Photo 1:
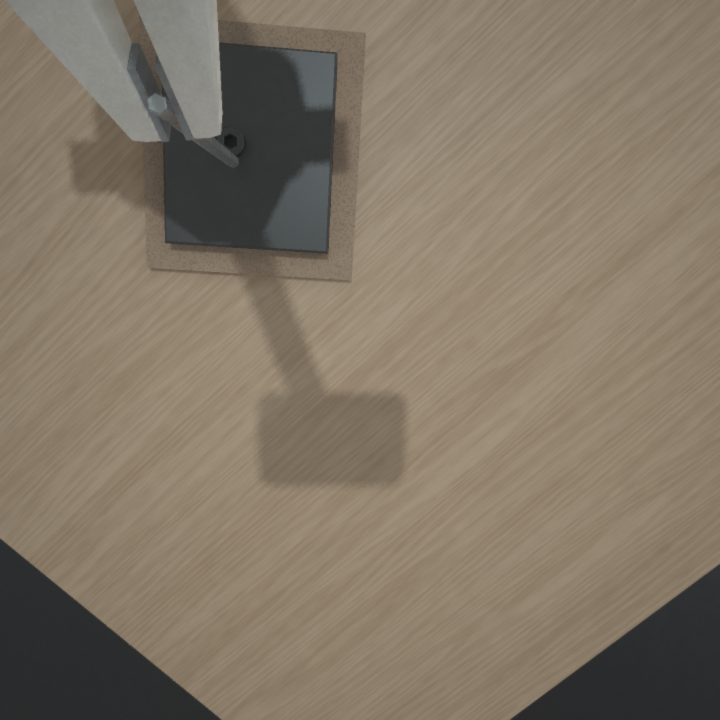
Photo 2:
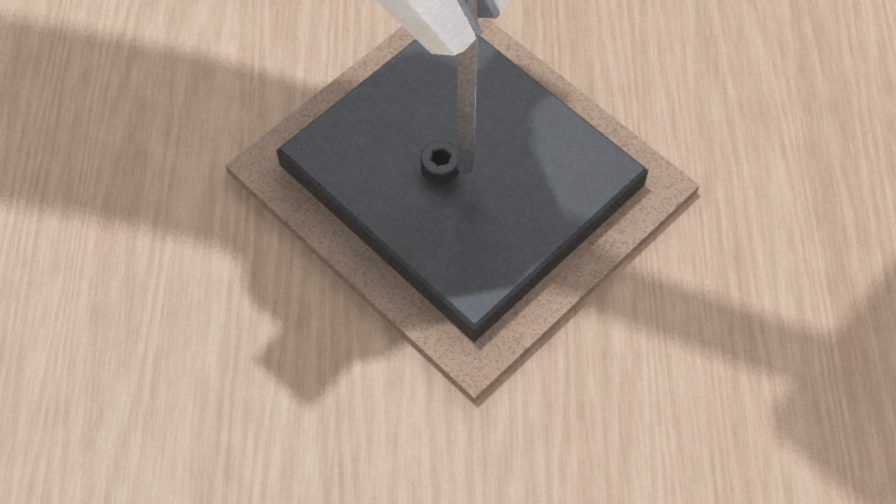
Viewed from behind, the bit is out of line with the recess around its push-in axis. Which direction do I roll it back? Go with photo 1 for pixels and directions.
Clockwise
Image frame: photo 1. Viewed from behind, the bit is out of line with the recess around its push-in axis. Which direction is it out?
Counterclockwise
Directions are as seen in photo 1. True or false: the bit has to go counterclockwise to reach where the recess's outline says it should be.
False.
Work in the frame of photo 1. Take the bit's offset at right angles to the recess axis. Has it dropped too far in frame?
Yes
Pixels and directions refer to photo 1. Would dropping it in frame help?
No
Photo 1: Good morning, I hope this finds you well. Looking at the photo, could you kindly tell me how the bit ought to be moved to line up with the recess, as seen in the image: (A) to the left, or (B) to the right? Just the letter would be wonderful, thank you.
A
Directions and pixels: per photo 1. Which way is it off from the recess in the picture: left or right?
Right
